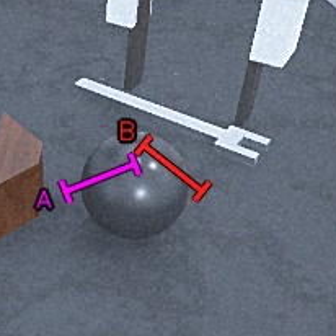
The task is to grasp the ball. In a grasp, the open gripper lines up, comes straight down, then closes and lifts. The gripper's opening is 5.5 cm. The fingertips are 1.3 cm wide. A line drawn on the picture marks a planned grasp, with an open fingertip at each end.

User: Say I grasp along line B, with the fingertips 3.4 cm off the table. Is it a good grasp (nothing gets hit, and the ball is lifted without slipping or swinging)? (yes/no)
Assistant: no
